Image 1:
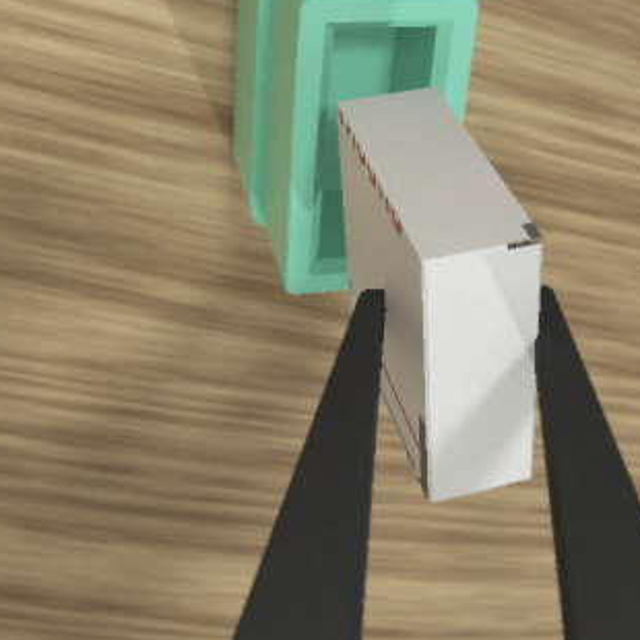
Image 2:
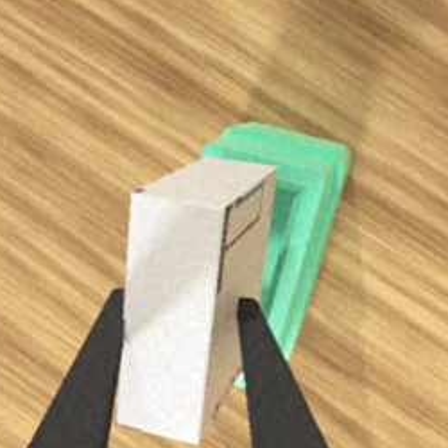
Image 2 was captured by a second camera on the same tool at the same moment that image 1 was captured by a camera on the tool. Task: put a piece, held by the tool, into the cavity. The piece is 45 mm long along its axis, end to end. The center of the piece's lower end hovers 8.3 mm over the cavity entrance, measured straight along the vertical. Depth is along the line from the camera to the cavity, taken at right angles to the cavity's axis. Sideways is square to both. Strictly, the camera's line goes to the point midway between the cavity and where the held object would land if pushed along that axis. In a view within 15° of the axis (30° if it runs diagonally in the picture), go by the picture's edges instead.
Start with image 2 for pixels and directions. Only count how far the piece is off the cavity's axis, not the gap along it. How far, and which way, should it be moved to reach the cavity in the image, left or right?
0.8 mm left
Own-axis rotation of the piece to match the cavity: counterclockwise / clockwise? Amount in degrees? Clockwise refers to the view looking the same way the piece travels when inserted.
clockwise, 7°
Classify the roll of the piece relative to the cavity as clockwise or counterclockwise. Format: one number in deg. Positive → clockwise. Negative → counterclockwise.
-7
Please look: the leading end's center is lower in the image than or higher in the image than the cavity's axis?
higher
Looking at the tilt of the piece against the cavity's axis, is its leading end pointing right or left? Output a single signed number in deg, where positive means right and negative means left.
1
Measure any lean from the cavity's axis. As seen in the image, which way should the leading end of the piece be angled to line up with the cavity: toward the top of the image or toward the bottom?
bottom
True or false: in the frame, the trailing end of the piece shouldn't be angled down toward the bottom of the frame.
True
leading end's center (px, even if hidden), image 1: (390, 210)
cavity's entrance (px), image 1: (377, 153)
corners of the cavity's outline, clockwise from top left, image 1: (336, 34), (440, 31), (413, 258), (319, 265)
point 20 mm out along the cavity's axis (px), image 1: (410, 219)
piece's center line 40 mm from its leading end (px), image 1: (470, 359)
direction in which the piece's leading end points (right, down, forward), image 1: [-0.31, -0.47, 0.83]
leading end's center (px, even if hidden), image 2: (230, 257)
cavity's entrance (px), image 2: (235, 273)
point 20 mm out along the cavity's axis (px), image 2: (214, 296)
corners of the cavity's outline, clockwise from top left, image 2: (222, 173), (294, 192), (246, 366), (182, 345)
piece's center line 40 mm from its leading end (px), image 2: (175, 315)
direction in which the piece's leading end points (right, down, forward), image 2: [0.30, -0.31, 0.90]
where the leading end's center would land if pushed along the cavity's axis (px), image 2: (238, 249)
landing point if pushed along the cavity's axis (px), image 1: (377, 183)
